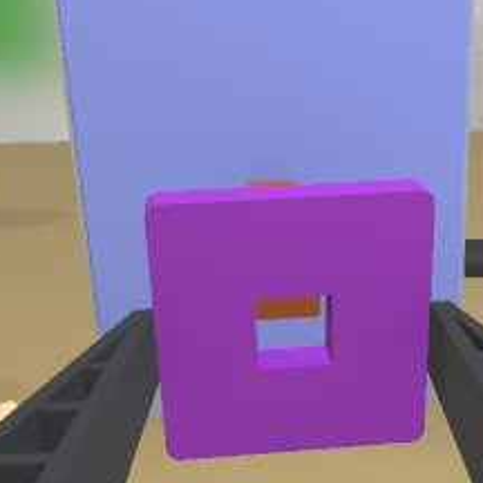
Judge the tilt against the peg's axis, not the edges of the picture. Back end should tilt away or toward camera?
toward
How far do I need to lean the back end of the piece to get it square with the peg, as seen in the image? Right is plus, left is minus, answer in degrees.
-3°
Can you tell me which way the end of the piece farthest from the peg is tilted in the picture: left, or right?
Right
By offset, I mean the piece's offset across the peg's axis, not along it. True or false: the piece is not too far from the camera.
False
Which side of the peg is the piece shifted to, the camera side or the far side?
The far side, 3.8 mm.
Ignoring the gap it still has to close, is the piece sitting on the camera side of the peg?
No
